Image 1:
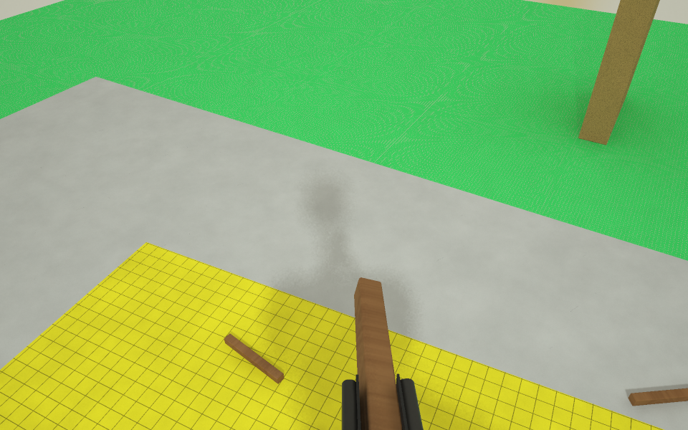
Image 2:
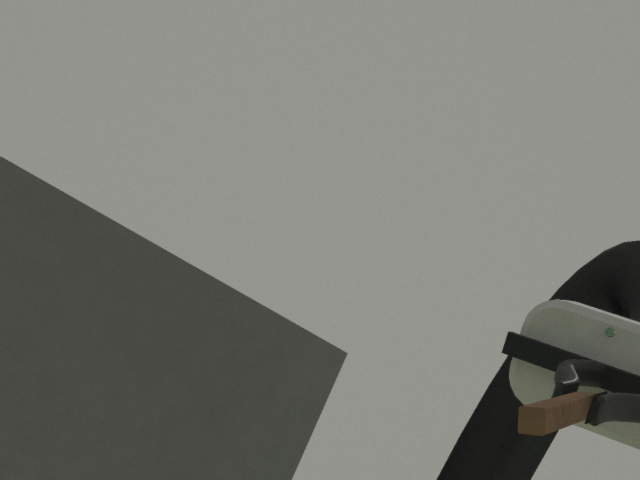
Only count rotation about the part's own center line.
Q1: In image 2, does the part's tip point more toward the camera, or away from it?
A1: toward
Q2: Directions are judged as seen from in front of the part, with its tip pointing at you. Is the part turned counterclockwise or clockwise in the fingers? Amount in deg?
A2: counterclockwise, 15°
